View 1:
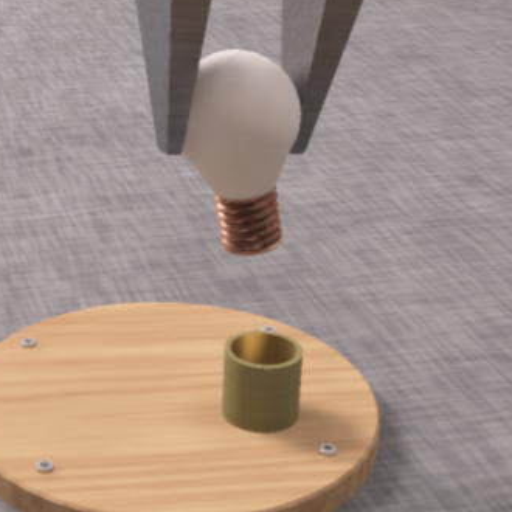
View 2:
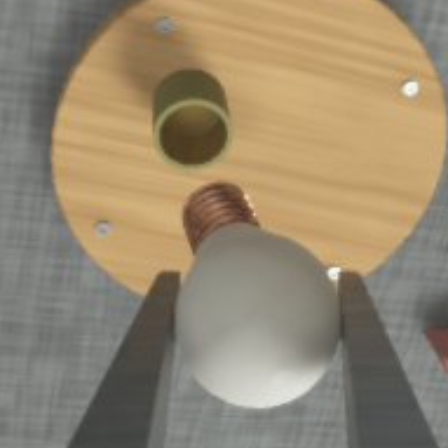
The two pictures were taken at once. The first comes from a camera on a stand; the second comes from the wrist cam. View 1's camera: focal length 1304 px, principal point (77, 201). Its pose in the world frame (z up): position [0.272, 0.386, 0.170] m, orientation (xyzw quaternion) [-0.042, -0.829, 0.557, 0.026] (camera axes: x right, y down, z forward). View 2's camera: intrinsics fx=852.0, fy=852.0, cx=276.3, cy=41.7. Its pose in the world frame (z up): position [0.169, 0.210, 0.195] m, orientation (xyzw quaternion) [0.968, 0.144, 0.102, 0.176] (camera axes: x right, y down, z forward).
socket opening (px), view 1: (263, 348)
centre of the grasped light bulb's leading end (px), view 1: (252, 243)
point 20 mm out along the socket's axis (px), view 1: (268, 270)
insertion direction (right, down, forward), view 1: [0.00, 0.93, 0.38]
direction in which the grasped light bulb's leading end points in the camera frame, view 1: [0.17, 0.91, 0.38]
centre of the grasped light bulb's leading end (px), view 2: (214, 209)
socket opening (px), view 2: (193, 135)
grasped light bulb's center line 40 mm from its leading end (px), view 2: (274, 357)
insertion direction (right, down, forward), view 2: [-0.15, -0.37, 0.92]
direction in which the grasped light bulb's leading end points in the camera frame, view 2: [-0.30, -0.42, 0.86]
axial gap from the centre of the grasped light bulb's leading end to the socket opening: 25.9 mm
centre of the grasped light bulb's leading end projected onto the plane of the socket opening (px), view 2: (205, 146)
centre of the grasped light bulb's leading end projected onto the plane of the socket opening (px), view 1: (247, 345)
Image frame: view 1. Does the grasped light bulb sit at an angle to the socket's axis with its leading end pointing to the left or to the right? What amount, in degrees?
right, 10°
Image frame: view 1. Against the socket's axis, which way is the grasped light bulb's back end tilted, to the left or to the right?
left
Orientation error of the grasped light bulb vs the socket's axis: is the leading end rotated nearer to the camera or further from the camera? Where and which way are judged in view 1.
further
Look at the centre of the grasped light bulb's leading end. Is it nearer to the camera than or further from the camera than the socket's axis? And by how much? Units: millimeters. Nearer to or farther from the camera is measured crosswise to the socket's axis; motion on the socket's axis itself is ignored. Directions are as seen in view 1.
further, 1.1 mm
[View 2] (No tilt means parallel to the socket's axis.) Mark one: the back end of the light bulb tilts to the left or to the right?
right
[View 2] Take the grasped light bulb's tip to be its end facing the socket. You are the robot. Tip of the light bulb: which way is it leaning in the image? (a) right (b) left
b
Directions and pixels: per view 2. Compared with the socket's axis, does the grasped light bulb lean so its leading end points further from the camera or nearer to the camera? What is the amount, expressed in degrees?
nearer, 5°
